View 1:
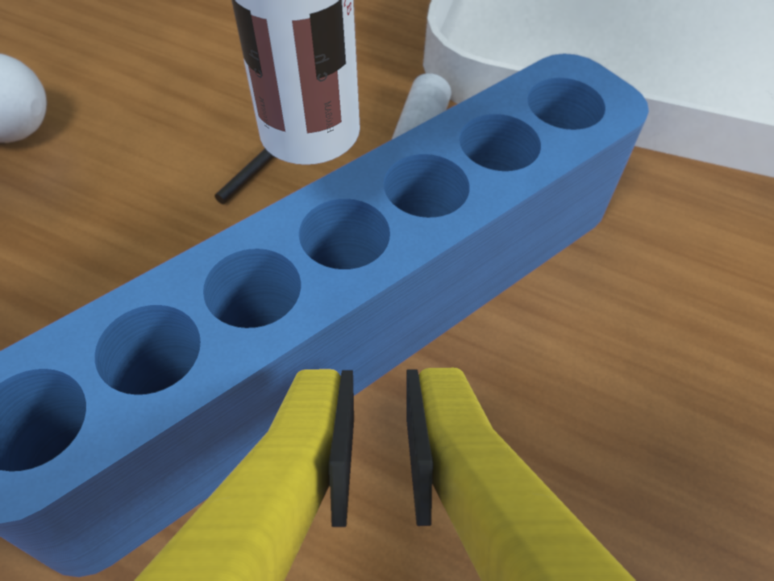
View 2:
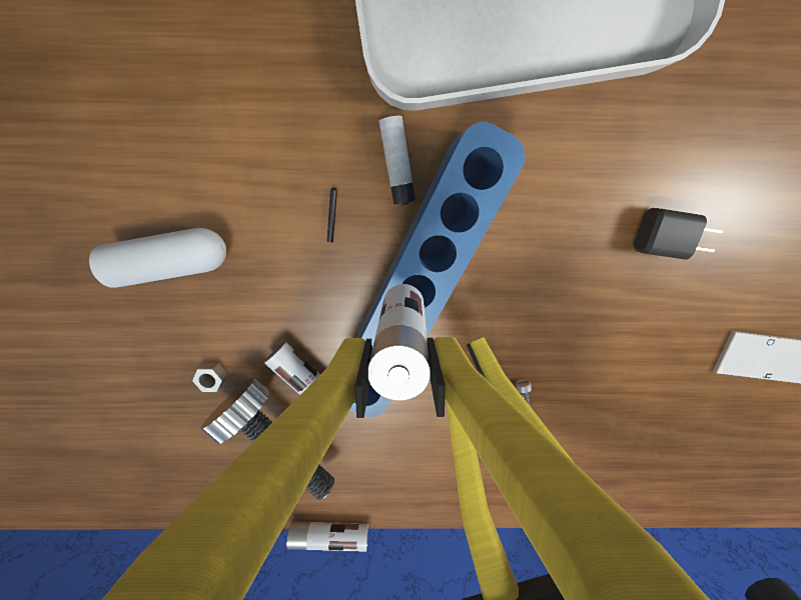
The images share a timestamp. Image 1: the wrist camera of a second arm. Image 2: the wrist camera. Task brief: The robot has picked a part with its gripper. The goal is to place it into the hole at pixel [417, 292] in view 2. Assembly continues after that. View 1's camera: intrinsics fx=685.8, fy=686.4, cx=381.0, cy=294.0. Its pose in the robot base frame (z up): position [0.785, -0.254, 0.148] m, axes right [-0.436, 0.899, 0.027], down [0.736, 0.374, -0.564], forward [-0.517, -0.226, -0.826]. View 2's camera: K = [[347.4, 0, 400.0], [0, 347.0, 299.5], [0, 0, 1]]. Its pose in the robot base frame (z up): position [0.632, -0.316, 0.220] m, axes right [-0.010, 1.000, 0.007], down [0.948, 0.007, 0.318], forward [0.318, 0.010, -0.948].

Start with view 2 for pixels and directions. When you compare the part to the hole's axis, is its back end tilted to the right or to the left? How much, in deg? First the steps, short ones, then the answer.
Tip at [403, 303]
50 mm back along its center line: [400, 346]
If it were straight, that would be at [405, 345]
The difference has a component of 5.0 px to the left
At about 2.58 px/mm, that's 5.0 / 2.58 = 1.9 mm
Its back end leans asin(1.9 / 50) = 2° that way, so its tip points to the right
So: 2 deg left
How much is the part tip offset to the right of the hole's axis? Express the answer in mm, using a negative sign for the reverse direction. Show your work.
Tip at [403, 303], hole at [417, 292]
Gap along the axis ≈ 26.5 mm
Pushed straight in, it lands at [402, 288]
Its miss has a component of 14.4 px to the left
Scale that way ≈ 1.67 px/mm
Offset = 14.4 / 1.67 = 8.6 mm
So: -8.6
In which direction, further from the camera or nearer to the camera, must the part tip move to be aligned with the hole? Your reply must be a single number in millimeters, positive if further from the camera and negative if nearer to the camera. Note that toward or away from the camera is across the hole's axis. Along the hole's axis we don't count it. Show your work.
View 2: tip at [403, 303], hole at [417, 292]
View 1: tip at [309, 129], hole at [344, 232]
Let g be the gap along the axis, d the offset away from view 2's camera, and s the offset to the right in view 2
s ≈ -8.6 mm
In view 2 it looks 4.2 mm out along the axis: 0.3 g + 0.95 d + 0.06 s = 4.2
In view 1 it looks 21.7 mm out along the axis: 0.64 g - 0.72 d - 0.28 s = 21.7
Solving: g = 26.4 mm, d = -3.4 mm
So: +3.4
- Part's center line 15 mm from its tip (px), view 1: [302, 70]
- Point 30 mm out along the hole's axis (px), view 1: [342, 137]
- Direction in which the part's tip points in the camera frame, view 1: [0.01, 0.57, 0.82]
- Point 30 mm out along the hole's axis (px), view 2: [420, 309]
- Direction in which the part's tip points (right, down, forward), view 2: [0.03, -0.33, 0.94]
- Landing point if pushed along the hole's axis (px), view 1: [316, 213]
